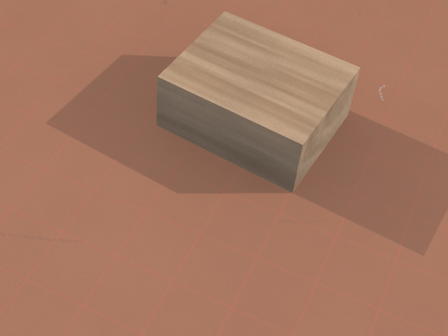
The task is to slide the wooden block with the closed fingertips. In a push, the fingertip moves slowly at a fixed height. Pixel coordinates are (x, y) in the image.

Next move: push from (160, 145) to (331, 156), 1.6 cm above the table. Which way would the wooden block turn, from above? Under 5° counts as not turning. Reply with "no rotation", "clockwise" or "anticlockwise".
anticlockwise
